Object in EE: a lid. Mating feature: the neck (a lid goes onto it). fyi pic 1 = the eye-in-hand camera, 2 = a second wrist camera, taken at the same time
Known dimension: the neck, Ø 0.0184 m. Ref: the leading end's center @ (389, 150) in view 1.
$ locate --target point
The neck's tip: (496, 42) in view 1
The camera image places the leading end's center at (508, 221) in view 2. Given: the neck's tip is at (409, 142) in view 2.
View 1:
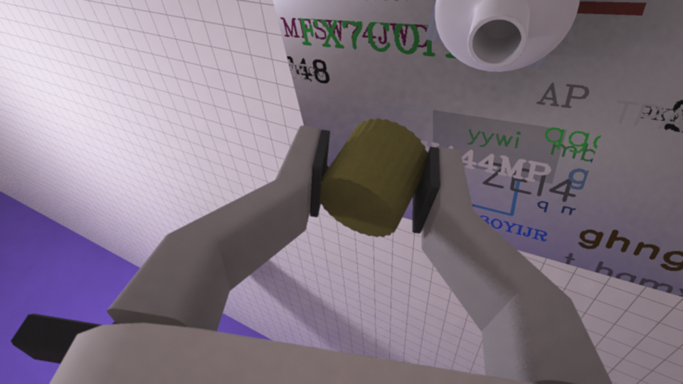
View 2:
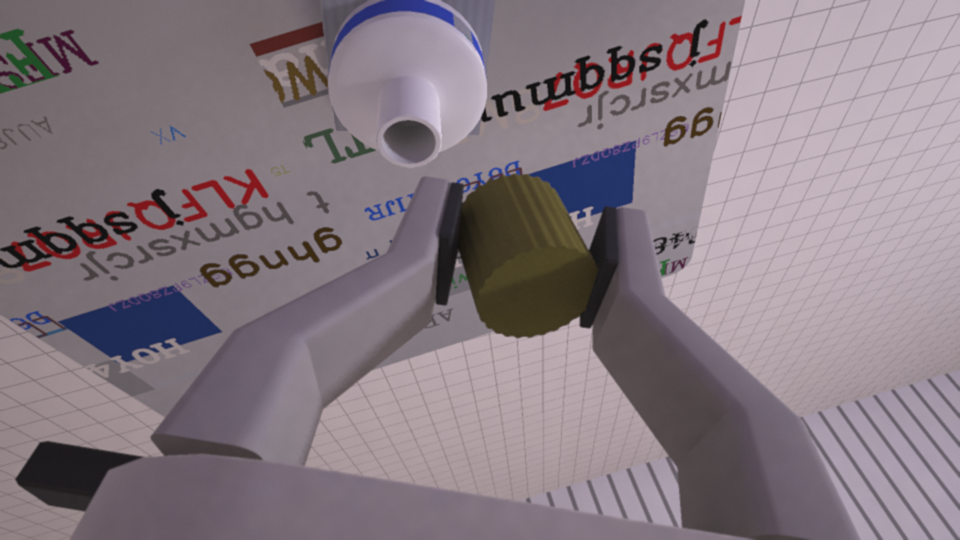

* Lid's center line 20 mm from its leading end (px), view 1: (359, 201)
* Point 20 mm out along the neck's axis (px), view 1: (490, 74)
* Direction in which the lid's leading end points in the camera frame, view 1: [0.46, -0.73, 0.50]
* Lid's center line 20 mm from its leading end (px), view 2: (535, 285)
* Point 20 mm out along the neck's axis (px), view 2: (409, 190)
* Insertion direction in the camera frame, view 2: [-0.08, -0.76, 0.64]
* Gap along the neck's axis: 47.0 mm
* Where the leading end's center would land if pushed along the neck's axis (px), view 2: (487, 96)
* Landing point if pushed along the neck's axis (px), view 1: (422, 68)
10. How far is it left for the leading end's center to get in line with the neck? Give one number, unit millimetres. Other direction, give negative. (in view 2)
+22.4
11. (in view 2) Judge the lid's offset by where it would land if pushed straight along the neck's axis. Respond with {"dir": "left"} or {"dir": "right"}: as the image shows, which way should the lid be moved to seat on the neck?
{"dir": "left"}
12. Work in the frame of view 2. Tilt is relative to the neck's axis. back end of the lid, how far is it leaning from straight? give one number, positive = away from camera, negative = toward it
-6°
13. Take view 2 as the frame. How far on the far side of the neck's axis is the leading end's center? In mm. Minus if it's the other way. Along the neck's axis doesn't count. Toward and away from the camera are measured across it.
-13.4
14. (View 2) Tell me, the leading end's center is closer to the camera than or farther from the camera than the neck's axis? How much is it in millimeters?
Closer, 13.4 mm
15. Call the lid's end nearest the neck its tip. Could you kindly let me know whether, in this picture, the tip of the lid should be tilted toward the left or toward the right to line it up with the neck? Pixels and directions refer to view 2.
The tip should be tilted toward the right.
